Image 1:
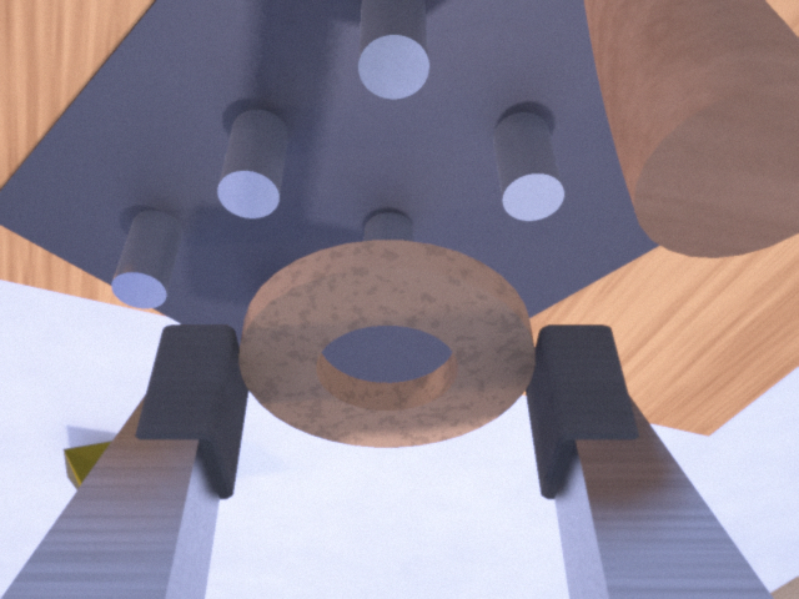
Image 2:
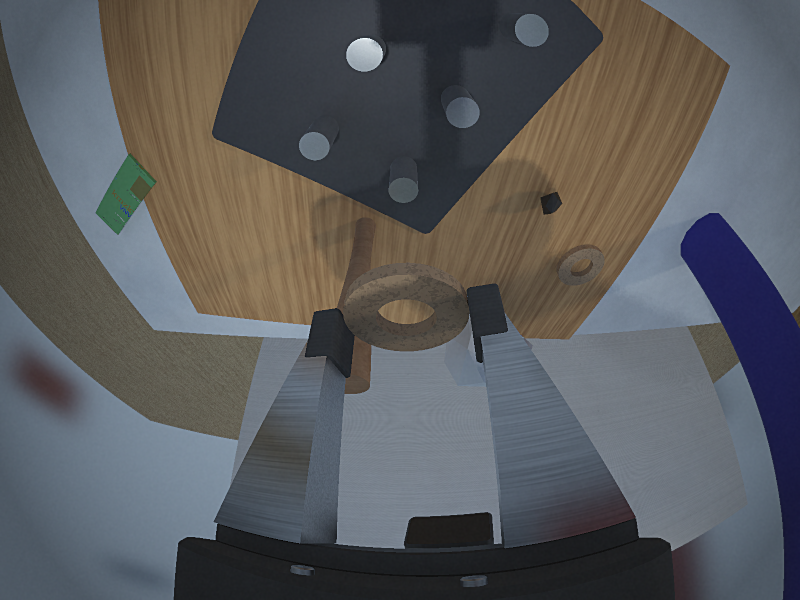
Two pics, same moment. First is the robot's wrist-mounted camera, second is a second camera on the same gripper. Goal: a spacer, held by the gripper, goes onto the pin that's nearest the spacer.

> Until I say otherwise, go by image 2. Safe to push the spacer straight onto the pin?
Yes. It's lined up and straight, so push it straight on.
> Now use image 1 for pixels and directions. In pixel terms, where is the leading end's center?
[387, 342]
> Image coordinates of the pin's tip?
[393, 68]
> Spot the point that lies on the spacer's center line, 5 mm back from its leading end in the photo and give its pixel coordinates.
[387, 369]
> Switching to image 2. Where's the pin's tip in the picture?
[403, 190]
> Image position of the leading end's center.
[406, 306]
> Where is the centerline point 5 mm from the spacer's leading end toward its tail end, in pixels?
[406, 318]
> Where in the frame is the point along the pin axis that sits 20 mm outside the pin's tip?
[403, 212]
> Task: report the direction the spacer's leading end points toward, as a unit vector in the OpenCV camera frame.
[0.00, -0.75, 0.67]
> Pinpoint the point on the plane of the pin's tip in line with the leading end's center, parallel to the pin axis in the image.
[406, 190]
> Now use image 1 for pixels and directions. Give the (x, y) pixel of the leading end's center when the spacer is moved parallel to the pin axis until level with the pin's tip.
[387, 67]
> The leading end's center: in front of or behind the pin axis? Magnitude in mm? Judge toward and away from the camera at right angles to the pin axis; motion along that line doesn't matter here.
In front, 0.2 mm
